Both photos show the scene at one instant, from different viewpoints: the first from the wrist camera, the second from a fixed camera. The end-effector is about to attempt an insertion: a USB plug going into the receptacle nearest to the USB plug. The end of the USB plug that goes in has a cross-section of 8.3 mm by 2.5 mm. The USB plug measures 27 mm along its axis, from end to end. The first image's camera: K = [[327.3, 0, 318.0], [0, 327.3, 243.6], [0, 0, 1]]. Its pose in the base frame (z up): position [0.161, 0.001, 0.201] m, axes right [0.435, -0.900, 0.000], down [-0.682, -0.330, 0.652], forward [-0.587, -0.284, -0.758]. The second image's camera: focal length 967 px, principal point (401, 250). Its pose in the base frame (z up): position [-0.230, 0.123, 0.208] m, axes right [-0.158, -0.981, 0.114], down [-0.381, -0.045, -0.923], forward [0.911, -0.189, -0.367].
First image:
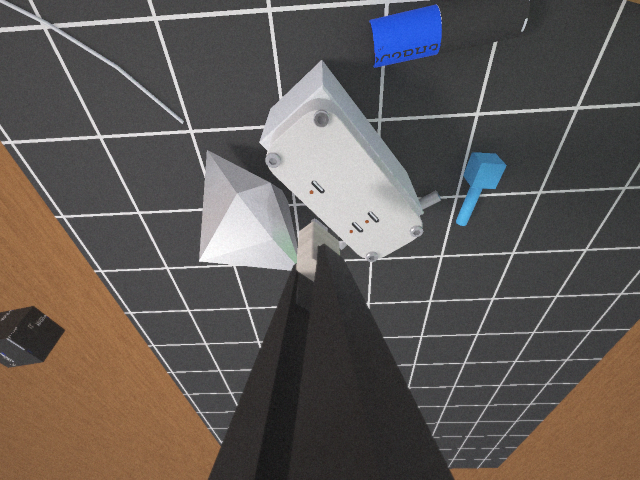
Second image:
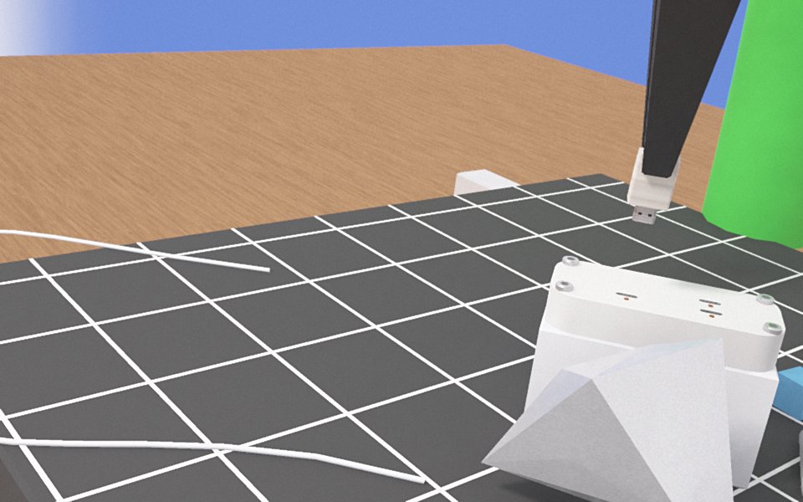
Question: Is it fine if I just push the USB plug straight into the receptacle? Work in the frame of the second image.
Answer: No. Turn the USB plug 3° clockwise, as seen from its back end. Shift the USB plug 0.08 cm toward the camera. Then push it straight in.
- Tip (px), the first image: (319, 224)
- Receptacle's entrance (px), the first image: (318, 187)
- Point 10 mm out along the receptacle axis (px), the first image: (318, 198)
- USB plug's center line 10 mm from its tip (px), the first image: (319, 241)
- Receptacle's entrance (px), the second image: (626, 295)
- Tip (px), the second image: (642, 221)
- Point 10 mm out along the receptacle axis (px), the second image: (631, 271)
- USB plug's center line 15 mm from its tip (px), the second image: (652, 184)
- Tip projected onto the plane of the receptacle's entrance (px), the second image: (626, 294)
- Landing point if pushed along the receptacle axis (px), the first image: (319, 186)
